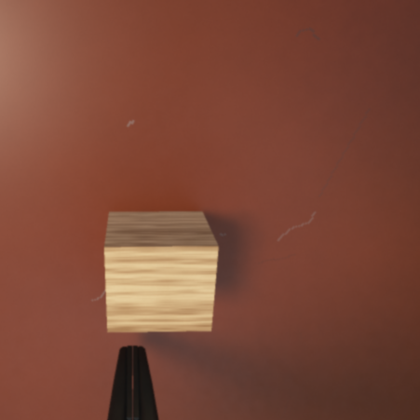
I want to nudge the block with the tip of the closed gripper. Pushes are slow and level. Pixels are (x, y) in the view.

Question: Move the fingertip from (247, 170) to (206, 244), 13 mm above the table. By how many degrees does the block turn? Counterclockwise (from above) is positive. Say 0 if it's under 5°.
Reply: -18

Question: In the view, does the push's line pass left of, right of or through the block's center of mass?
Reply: Right of it

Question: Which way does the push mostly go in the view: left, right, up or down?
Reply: down
